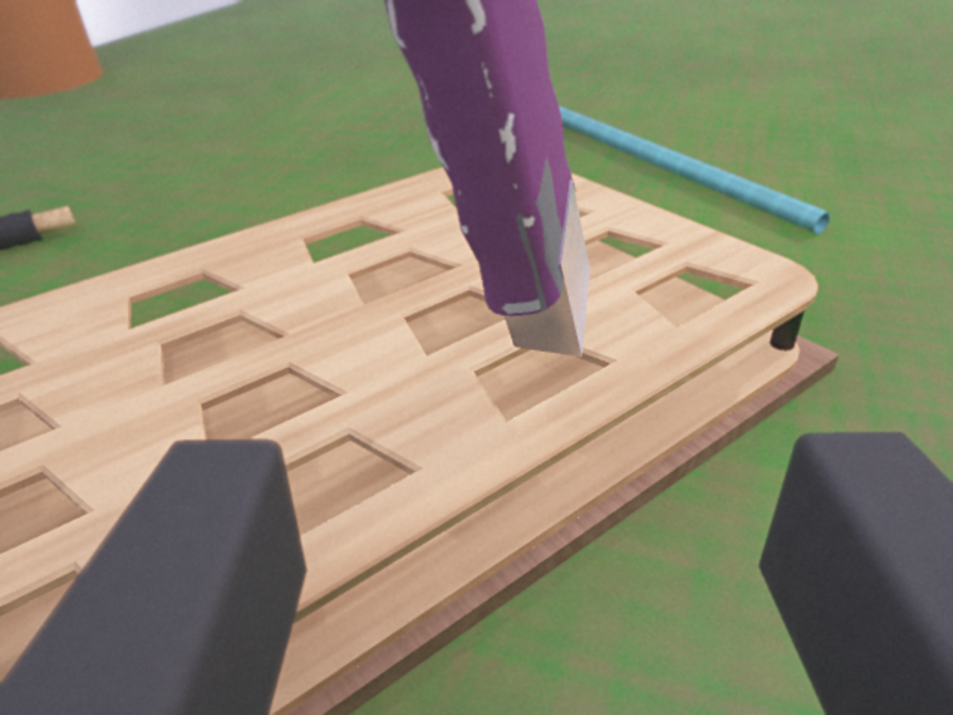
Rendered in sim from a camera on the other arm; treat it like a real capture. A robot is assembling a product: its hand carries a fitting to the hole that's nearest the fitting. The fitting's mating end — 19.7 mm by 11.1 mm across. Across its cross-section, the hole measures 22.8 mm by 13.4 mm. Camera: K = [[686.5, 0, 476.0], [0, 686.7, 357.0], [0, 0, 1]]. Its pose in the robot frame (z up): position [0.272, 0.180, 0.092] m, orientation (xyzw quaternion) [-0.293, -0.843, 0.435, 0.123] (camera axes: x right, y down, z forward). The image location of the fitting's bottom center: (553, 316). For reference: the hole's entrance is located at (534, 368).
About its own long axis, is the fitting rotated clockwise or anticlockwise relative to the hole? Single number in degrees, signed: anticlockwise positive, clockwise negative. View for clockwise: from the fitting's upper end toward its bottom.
41.4
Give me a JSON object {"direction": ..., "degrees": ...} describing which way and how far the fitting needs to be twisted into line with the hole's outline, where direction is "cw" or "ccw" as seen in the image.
{"direction": "cw", "degrees": 41.4}
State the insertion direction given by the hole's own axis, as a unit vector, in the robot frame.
[0.00, 0.00, -1.00]
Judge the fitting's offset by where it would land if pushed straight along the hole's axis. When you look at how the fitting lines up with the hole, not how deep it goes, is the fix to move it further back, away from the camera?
No
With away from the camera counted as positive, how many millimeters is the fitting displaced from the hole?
2.9 mm
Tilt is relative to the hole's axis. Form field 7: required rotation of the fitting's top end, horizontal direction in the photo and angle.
Right, 11.6°
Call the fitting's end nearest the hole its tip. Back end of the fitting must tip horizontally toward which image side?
Right
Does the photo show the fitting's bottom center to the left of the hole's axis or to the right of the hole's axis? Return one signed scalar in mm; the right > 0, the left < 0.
3.0
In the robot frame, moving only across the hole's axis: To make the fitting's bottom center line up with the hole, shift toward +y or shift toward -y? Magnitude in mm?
0.2 mm +y
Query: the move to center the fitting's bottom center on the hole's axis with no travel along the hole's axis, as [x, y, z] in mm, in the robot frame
[4.2, 0.2, 0.0]
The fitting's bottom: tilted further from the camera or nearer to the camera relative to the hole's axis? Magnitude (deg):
10.5° further
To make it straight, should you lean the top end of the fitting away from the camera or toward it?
away
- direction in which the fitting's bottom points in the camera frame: [0.26, 0.67, 0.69]
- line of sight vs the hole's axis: 52.6°
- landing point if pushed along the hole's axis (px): (552, 358)
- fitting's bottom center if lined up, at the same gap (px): (534, 326)
